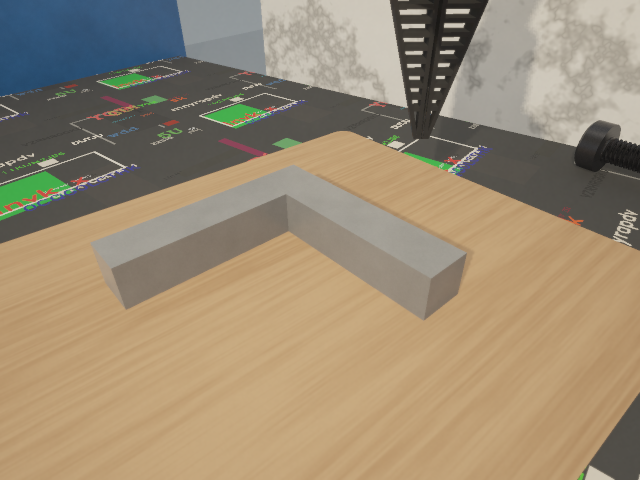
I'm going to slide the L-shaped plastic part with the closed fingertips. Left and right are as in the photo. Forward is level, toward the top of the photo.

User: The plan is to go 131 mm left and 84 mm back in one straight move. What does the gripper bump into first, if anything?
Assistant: Nothing
